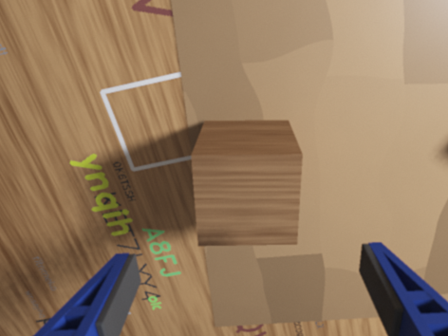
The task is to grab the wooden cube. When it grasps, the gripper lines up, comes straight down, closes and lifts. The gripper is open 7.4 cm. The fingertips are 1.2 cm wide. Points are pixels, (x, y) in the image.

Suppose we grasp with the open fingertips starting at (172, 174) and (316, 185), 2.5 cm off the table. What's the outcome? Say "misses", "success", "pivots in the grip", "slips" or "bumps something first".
success
